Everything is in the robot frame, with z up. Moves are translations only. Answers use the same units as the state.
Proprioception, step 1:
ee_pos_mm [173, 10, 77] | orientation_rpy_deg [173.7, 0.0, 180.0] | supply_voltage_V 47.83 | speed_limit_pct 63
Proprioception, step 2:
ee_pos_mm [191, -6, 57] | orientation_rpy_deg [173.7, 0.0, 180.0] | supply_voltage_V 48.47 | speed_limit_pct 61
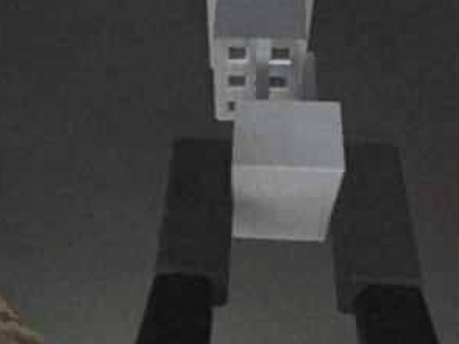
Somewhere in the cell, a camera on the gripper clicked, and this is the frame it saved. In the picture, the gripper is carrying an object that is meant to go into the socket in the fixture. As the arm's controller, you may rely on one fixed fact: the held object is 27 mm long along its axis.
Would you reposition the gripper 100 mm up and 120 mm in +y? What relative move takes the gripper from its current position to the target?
[0, 120, 100]
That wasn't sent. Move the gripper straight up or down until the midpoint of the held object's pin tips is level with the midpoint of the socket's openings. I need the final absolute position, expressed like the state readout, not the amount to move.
[191, -6, 57]
